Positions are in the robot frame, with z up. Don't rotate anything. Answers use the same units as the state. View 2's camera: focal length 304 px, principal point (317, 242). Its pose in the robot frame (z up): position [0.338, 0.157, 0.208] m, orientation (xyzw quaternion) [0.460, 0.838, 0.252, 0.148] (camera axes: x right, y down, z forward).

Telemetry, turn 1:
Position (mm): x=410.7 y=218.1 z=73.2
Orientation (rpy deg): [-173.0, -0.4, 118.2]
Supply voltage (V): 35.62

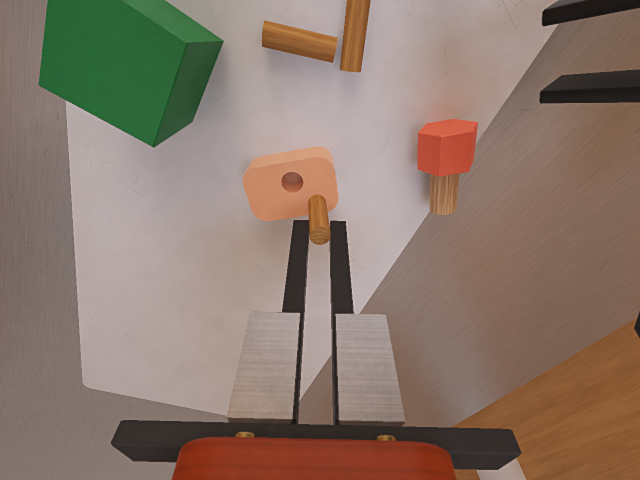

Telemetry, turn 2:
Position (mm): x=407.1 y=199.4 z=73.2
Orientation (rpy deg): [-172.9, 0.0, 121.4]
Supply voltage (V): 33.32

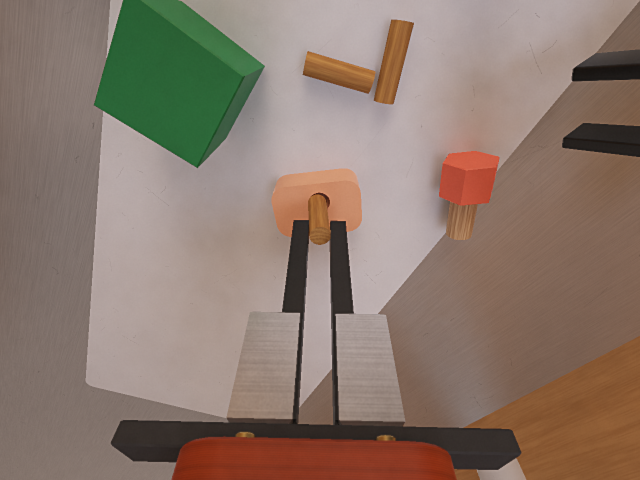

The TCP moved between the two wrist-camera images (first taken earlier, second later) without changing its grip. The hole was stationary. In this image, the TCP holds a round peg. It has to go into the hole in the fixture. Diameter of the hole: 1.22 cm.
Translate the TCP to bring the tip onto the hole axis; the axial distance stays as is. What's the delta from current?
x=-0.7 y=1.2 z=0.0
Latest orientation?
[-172.9, 0.0, 121.4]
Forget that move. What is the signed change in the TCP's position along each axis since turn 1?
x=-3.6 y=-18.7 z=0.0
